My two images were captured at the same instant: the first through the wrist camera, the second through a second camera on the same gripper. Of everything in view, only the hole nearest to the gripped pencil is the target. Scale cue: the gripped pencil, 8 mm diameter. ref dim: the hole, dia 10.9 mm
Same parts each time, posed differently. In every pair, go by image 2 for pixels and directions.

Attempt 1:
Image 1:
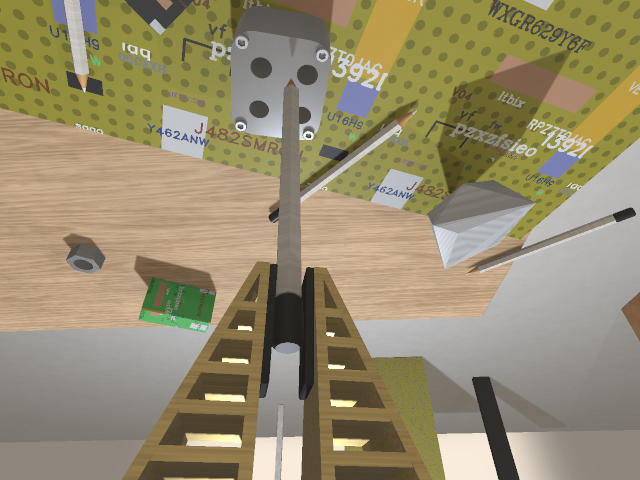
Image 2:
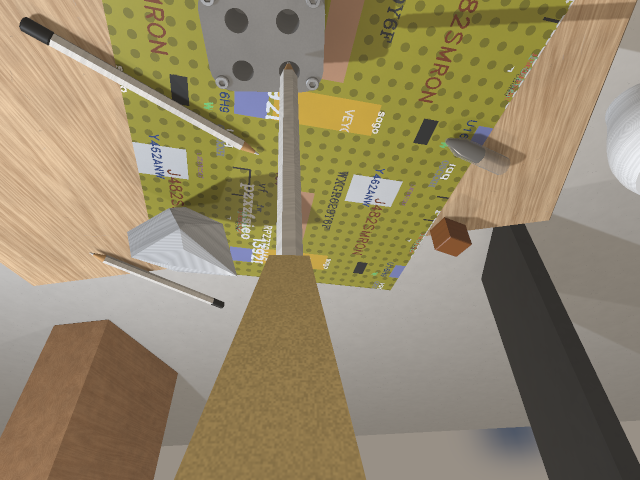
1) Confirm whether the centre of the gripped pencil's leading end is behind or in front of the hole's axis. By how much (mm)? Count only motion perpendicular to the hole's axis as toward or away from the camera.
in front, 8 mm
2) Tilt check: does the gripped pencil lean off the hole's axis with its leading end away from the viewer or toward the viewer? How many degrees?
toward, 1°
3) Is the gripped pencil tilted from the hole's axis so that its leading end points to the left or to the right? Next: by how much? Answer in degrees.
left, 3°
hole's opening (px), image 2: (289, 71)

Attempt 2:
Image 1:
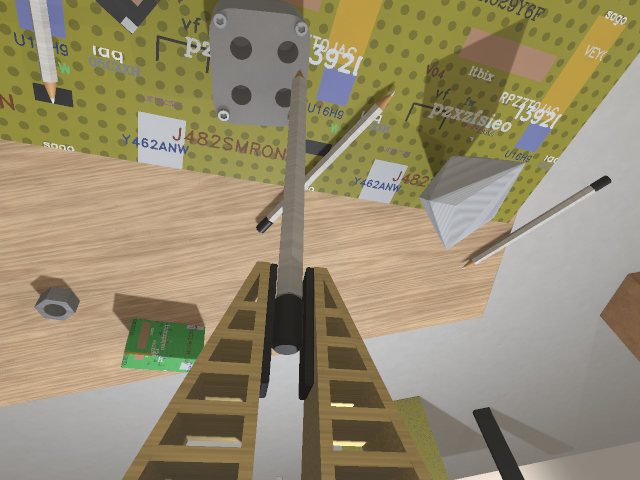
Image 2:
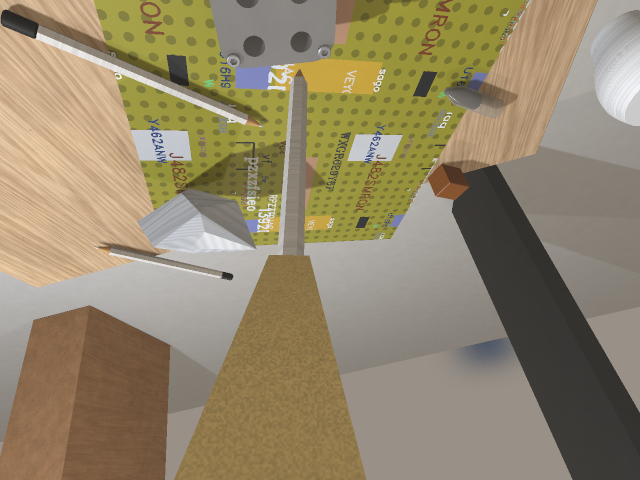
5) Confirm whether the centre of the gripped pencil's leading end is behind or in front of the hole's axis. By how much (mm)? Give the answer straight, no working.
behind, 4 mm
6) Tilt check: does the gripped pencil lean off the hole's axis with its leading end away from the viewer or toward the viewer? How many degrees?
away, 9°
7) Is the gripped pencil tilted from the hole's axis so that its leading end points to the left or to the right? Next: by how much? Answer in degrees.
right, 8°
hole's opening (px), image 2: (301, 42)
